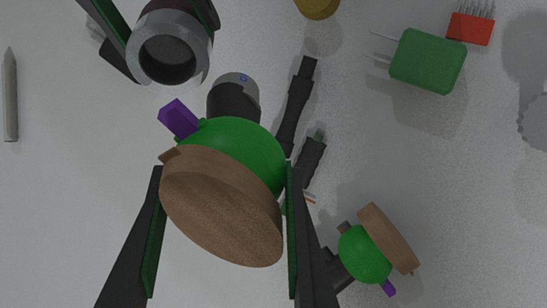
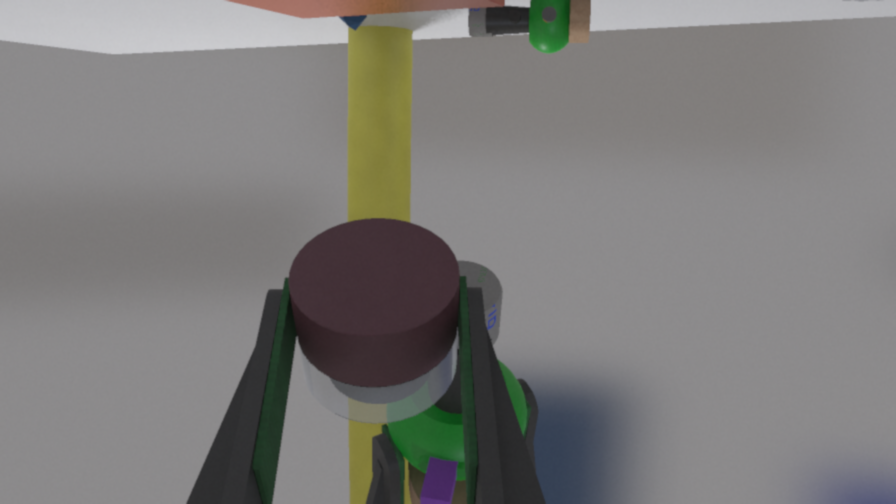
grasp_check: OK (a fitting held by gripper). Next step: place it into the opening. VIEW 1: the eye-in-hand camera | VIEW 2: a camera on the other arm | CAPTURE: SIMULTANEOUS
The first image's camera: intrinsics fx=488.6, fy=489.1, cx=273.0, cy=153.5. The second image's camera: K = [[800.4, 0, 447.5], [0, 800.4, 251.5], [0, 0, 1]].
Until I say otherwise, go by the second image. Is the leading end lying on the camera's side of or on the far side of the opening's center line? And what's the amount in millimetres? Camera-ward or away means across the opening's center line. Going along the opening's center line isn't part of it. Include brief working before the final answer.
The second image: leading end at x=461, y=287, opening at x=380, y=361
The first image: leading end at x=235, y=91, opening at x=167, y=61
Let g be the gap along the axis, d the offset away from the second image's camera, and s the offset to the right in the second image
s ≈ 16.7 mm
In the second image it looks -14.3 mm out along the axis: 0.64 g - 0.76 d + 0.06 s = -14.3
In the first image it looks 2.9 mm out along the axis: 0.52 g + 0.6 d - 0.61 s = 2.9
Solving: g = 1.0 mm, d = 21.0 mm
Answer: Far side, 21.0 mm
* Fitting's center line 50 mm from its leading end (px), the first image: x=227, y=185
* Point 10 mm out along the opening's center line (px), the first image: x=163, y=75
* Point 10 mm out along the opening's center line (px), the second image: x=382, y=392
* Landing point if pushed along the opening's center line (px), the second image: x=461, y=284
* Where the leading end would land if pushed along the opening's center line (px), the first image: x=235, y=90

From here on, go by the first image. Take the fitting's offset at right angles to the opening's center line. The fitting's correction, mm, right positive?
-25.9 mm

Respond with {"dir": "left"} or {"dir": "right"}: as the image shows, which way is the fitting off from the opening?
{"dir": "right"}

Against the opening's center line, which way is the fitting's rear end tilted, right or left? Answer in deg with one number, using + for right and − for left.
0
